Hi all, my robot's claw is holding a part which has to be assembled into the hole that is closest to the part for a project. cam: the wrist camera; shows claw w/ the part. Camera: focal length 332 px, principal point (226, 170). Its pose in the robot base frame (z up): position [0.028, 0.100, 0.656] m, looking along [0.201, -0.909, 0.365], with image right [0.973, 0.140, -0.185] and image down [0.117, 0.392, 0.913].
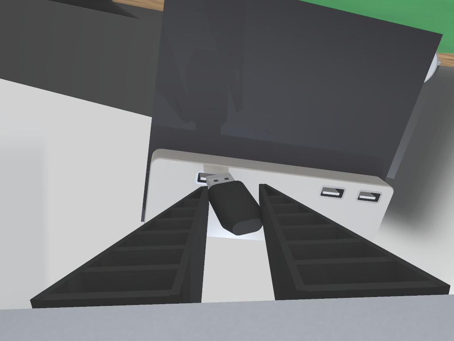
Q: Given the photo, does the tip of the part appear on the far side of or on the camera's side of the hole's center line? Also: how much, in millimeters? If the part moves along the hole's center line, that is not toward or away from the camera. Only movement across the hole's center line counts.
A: camera's side, 0.7 mm
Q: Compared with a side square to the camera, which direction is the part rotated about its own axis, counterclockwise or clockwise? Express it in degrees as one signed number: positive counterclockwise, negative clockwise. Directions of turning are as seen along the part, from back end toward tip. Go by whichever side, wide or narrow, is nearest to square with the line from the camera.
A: -25
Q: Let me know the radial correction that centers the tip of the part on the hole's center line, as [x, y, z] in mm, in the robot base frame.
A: [-3.1, 0.0, 2.0]
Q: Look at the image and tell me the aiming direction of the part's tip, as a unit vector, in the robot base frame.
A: [-0.19, -0.98, -0.05]
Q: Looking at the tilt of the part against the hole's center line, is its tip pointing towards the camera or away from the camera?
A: towards
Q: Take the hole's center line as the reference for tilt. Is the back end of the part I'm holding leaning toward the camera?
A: No.
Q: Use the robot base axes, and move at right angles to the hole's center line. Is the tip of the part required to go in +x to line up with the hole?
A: no
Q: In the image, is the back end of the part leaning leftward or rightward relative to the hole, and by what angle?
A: Rightward, 9°
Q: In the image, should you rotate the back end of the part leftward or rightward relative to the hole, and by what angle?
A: Leftward, 9°
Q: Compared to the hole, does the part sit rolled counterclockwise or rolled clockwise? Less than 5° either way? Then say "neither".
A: counterclockwise
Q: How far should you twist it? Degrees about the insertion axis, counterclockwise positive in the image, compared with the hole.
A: -13
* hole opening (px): (210, 178)
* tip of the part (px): (217, 178)
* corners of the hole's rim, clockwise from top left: (198, 172), (224, 175), (222, 184), (197, 181)
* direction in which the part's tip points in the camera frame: [-0.31, -0.45, 0.84]
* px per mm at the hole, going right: 2.0
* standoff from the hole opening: 3.0 mm
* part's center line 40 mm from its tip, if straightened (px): (230, 221)
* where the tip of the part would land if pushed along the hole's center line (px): (217, 175)
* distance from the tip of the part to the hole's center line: 3.7 mm
